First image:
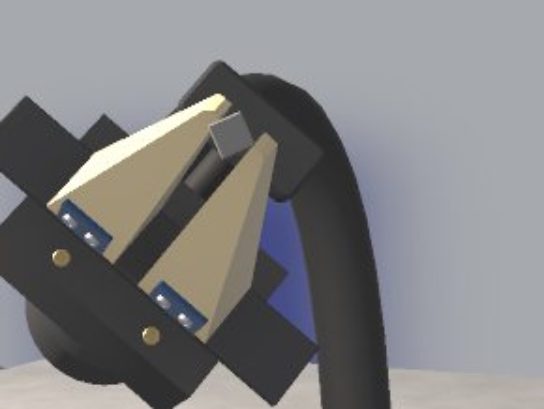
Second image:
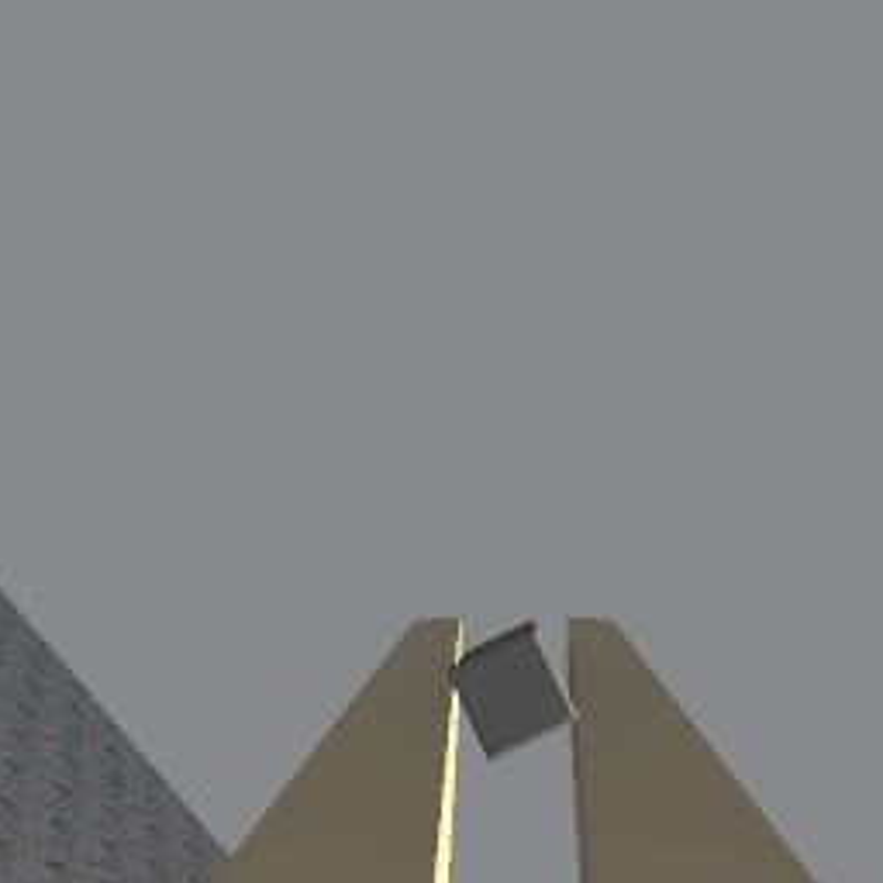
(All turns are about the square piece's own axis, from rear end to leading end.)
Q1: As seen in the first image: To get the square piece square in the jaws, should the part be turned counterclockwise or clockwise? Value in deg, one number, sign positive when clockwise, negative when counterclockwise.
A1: -25.8

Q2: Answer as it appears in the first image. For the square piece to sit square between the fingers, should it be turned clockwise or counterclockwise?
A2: counterclockwise

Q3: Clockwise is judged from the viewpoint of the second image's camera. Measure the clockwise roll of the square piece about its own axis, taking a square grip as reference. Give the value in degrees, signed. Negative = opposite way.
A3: -25.8
